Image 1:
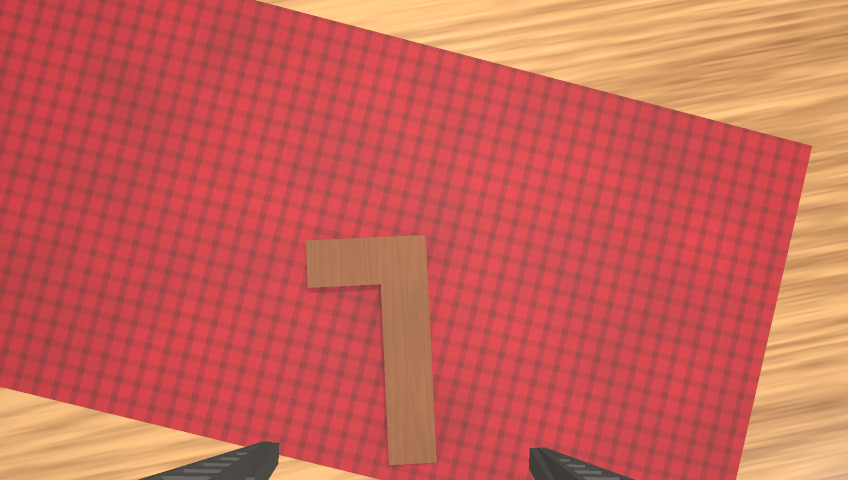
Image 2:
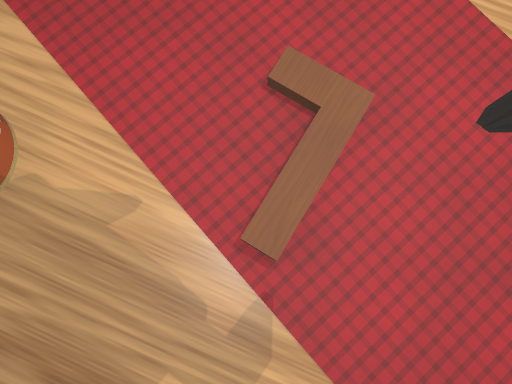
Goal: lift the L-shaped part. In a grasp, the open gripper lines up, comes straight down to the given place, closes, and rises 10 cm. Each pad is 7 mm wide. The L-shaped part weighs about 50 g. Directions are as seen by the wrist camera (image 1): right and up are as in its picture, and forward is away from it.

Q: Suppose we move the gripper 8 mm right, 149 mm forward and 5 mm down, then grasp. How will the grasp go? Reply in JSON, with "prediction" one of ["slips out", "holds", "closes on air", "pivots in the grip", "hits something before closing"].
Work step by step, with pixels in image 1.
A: Open fingertips: [363, 355] and [489, 358]
Their height above the table: 22 mm
Way in: clear.
Between the pads: nothing. They close 7 mm short of it.
Answer: {"prediction": "closes on air"}
